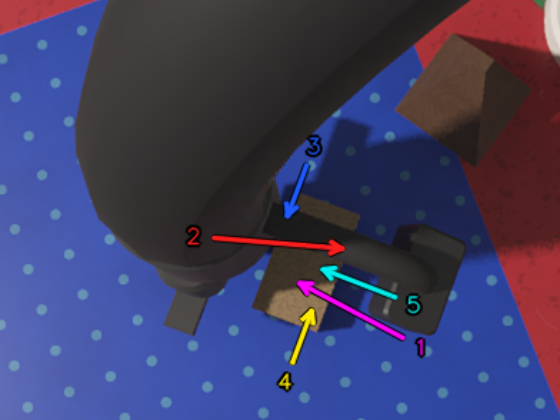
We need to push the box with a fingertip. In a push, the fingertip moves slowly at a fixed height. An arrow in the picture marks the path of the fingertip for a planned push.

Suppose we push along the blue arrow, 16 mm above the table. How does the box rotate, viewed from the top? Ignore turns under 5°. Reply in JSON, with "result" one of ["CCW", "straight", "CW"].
{"result": "CCW"}
